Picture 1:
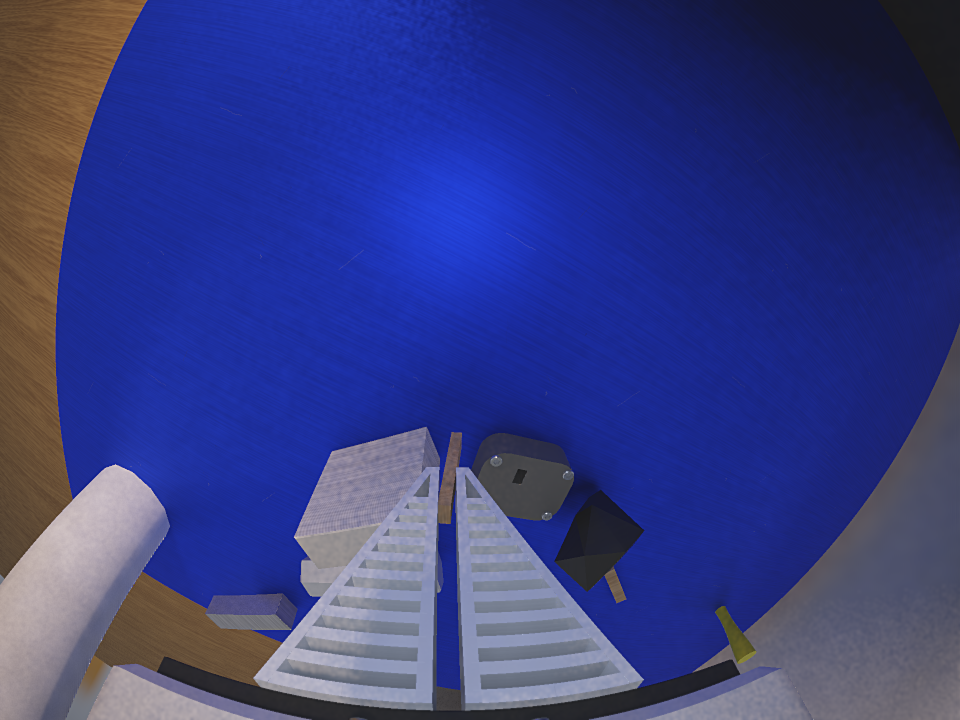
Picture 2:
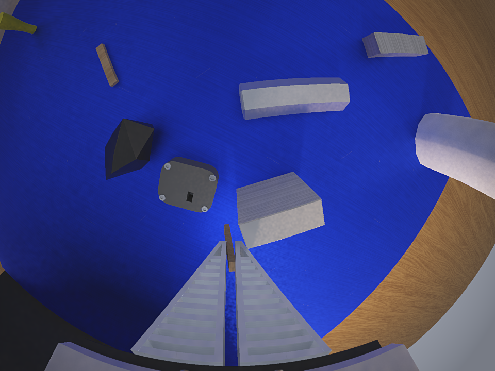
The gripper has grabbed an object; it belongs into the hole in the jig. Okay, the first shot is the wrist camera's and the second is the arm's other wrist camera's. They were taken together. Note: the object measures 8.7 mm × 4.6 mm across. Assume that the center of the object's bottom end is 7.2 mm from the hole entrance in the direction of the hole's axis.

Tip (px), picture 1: [456, 440]
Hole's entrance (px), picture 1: [519, 476]
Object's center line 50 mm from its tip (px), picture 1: [444, 512]
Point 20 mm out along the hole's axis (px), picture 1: [525, 501]
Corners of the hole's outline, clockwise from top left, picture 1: [518, 469], [527, 470], [521, 484], [512, 482]
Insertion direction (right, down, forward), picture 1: [-0.06, -0.35, 0.93]
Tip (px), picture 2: [226, 228]
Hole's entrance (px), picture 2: [189, 196]
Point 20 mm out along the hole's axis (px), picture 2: [185, 206]
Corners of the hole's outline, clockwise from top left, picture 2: [188, 191], [193, 193], [191, 202], [186, 200]
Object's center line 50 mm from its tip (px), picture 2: [232, 265]
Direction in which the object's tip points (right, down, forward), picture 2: [-0.16, -0.34, 0.93]
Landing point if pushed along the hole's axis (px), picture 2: [226, 224]
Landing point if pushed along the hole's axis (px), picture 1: [456, 432]
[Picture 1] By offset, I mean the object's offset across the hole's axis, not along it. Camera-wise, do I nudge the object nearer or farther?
farther
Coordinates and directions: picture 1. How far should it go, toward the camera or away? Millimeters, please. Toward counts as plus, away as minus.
-31.8 mm
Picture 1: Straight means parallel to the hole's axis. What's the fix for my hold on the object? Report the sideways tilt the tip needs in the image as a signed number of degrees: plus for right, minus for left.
-5°
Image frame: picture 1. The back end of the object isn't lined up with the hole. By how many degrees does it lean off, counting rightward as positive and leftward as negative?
-5°
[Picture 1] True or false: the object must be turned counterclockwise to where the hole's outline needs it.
False
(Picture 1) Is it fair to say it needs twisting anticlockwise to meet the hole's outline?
No
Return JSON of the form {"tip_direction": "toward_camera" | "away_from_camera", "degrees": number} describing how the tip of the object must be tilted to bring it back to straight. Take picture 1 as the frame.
{"tip_direction": "toward_camera", "degrees": 2}
